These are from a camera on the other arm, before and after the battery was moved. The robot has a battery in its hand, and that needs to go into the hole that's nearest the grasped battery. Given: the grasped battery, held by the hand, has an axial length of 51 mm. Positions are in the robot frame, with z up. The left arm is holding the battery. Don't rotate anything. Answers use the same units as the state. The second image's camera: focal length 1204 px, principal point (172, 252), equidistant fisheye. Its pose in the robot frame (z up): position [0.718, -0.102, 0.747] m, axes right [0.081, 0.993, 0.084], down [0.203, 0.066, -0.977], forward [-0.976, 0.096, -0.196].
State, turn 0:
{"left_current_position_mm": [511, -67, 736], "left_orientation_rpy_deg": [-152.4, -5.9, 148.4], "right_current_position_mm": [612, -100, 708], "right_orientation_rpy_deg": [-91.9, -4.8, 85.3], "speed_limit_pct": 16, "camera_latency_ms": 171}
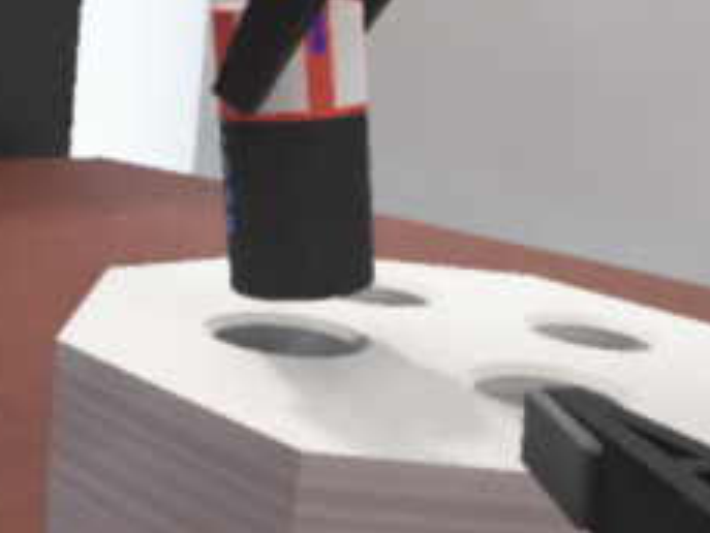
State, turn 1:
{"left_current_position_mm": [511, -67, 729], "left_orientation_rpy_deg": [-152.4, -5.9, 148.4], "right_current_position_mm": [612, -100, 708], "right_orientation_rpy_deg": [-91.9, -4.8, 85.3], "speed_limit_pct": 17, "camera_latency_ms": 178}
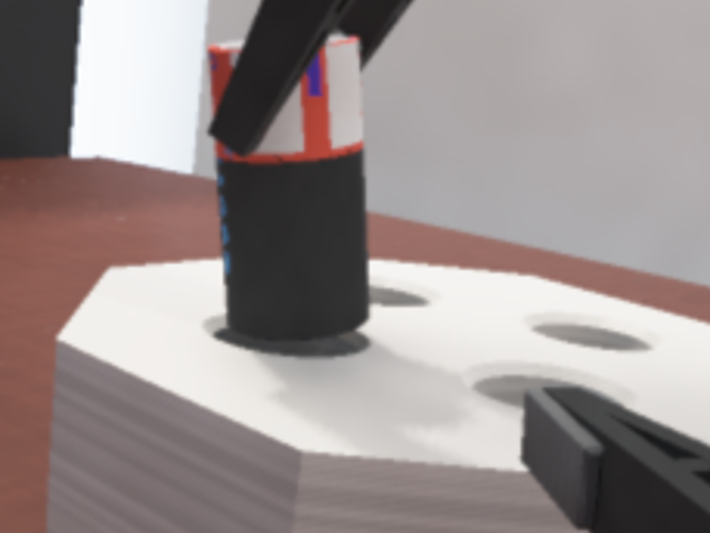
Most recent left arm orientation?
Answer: [-152.4, -5.9, 148.4]
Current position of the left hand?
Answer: [511, -67, 729]
